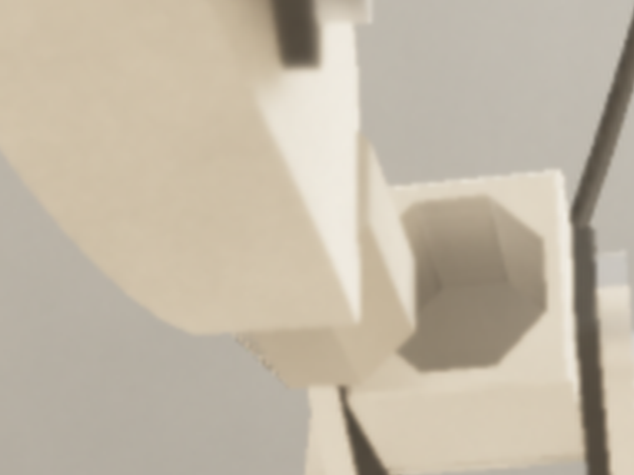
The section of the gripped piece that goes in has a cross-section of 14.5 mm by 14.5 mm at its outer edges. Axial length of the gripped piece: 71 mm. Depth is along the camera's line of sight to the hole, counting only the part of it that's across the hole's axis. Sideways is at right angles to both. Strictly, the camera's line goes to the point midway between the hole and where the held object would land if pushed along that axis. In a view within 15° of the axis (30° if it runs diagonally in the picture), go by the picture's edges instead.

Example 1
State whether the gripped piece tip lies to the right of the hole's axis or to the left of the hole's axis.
left
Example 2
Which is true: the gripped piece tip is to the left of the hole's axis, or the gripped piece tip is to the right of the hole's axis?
left
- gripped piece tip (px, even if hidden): x=327, y=305
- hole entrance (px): x=454, y=283
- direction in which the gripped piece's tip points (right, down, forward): [0.15, 0.21, 0.97]
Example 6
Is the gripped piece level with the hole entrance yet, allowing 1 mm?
yes
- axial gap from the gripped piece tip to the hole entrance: 0.1 mm
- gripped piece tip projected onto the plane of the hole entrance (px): x=327, y=306
